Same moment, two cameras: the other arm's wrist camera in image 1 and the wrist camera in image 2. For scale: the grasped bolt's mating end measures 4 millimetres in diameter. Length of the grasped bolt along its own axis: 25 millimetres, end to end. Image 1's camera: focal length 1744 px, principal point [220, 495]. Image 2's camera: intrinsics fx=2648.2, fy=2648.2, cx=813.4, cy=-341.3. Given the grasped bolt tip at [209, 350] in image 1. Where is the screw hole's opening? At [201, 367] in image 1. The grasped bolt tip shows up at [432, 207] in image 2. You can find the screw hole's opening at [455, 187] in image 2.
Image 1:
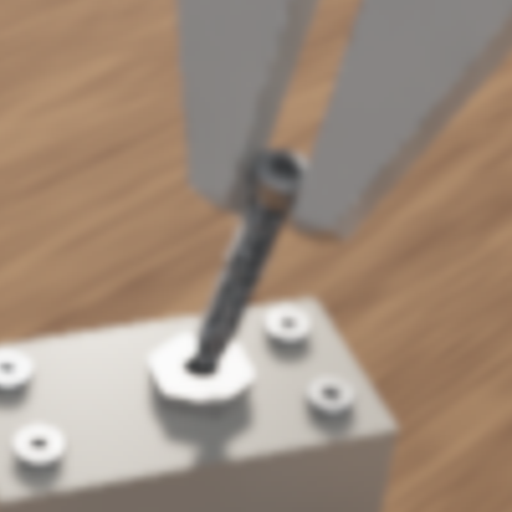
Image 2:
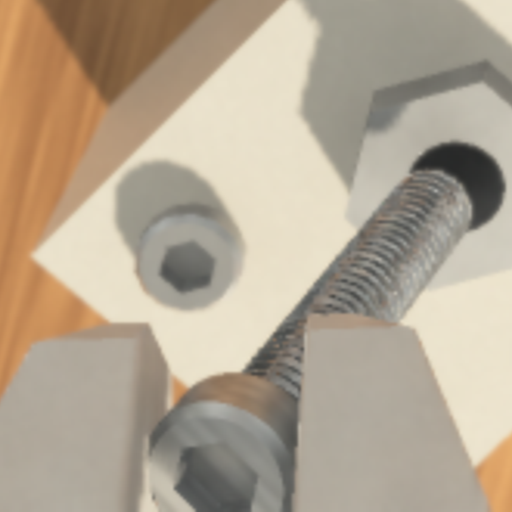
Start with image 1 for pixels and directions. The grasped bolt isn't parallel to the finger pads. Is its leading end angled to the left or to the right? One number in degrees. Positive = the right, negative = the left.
-14

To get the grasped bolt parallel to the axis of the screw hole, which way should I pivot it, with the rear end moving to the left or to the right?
Left

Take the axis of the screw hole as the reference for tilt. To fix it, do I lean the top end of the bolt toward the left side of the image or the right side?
Left side

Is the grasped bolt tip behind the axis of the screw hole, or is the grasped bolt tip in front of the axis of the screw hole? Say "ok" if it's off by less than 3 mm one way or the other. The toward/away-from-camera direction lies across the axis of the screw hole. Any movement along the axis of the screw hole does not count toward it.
ok

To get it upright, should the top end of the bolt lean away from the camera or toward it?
away

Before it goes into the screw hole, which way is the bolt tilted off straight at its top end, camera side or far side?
Camera side
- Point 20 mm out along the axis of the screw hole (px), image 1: [215, 204]
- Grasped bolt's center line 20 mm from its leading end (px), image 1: [269, 206]
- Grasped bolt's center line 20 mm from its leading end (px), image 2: [266, 418]
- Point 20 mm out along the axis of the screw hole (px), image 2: [418, 396]
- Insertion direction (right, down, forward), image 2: [-0.06, -0.23, 0.97]
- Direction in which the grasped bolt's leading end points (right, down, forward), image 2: [0.19, -0.22, 0.96]
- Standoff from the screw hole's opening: 3 mm
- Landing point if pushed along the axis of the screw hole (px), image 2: [437, 183]
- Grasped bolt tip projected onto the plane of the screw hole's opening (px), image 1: [207, 371]
